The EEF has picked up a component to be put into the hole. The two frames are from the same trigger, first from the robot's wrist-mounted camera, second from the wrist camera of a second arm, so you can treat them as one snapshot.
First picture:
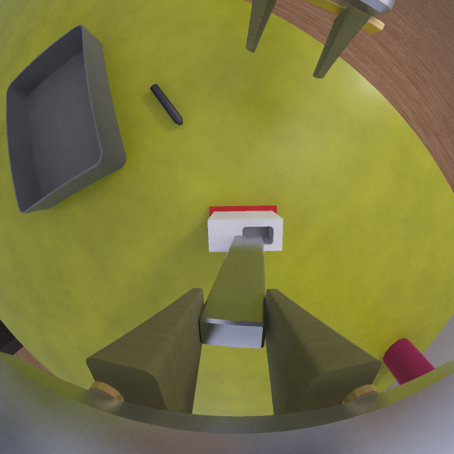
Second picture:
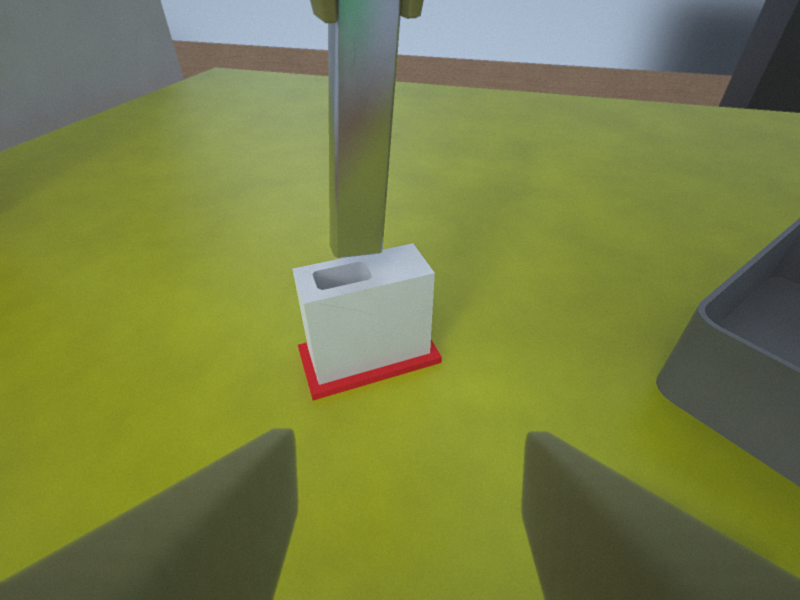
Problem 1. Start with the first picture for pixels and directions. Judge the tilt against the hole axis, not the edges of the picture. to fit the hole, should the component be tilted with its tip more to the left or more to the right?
left
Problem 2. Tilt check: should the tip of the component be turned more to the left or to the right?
left
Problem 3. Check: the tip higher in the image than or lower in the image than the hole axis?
Lower
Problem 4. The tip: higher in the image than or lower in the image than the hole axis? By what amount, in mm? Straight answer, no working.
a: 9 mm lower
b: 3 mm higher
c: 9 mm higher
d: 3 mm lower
d
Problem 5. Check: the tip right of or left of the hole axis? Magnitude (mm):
8 mm left
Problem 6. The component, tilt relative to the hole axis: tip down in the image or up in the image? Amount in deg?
1.6° up
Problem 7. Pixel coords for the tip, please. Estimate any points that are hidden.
(248, 243)
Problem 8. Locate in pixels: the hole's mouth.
(258, 235)
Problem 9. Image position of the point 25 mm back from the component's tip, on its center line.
(246, 254)
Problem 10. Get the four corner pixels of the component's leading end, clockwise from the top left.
(235, 236), (261, 237), (261, 249), (235, 248)
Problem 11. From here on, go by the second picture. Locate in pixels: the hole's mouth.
(342, 275)
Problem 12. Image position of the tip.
(355, 250)
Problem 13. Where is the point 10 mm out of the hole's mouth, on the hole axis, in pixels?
(339, 255)
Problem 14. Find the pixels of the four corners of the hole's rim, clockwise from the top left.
(311, 271), (363, 260), (373, 278), (318, 291)
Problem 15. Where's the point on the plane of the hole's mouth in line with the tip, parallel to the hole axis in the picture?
(357, 267)
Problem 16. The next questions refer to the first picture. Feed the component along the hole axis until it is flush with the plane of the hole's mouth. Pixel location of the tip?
(247, 239)
